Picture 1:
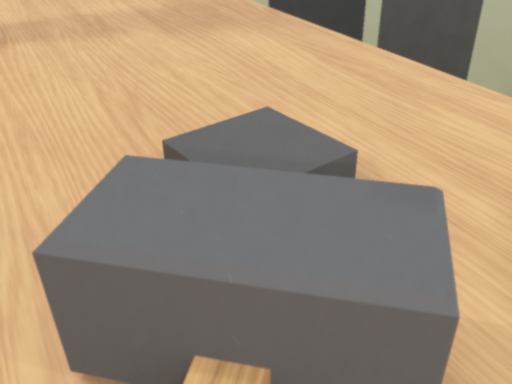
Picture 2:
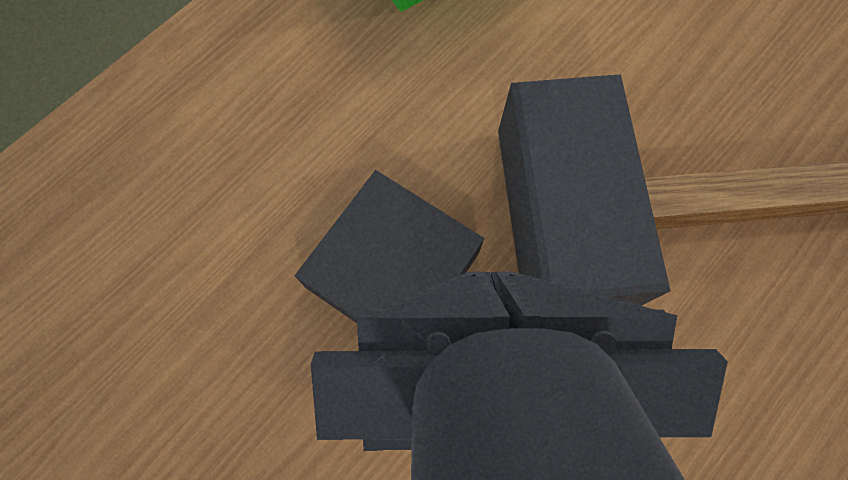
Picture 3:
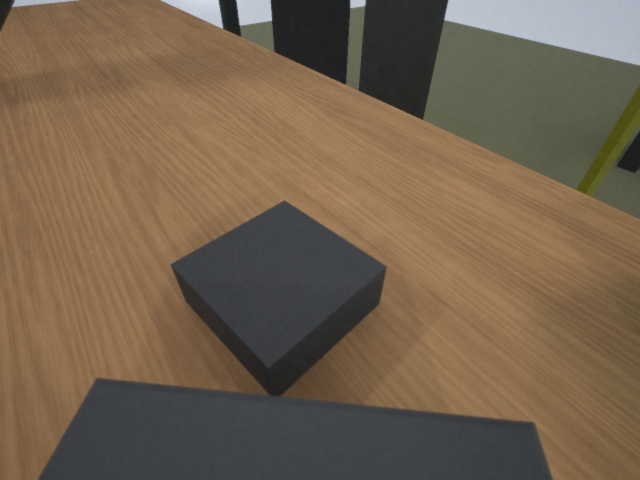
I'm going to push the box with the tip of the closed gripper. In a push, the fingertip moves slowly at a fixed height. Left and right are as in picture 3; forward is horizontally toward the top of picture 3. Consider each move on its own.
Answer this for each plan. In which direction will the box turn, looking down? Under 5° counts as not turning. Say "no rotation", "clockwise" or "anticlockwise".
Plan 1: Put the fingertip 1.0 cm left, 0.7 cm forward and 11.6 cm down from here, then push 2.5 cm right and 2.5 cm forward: clockwise
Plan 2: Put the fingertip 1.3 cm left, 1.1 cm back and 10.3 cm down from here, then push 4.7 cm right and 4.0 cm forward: clockwise
